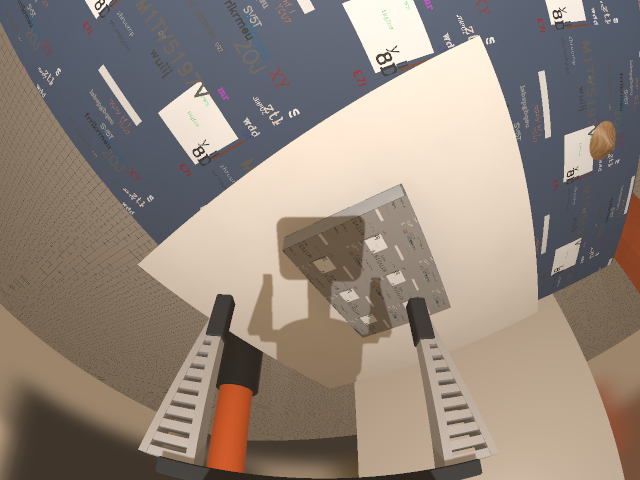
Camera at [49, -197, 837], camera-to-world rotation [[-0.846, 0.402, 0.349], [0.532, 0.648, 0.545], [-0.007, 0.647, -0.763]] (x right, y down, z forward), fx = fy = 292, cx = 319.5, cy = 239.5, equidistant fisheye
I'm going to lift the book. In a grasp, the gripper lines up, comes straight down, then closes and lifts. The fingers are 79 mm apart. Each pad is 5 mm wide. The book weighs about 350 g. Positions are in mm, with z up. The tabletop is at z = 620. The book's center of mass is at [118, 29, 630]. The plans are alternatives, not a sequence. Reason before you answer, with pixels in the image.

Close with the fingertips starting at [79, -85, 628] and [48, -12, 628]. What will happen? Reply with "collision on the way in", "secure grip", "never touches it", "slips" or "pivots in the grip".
Open fingertips: [364, 177] and [427, 222]
Their height above the table: 8 mm
Way in: clear.
The fingers overlap it by 12 mm from their tips.
They meet a corner or a slope.
That's too steep for friction to hold.
Answer: slips

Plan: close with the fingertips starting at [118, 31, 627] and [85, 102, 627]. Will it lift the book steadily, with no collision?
Open fingertips: [379, 276] and [426, 299]
Their height above the table: 7 mm
Way in: a finger hits the book at [382, 283].
Answer: No.
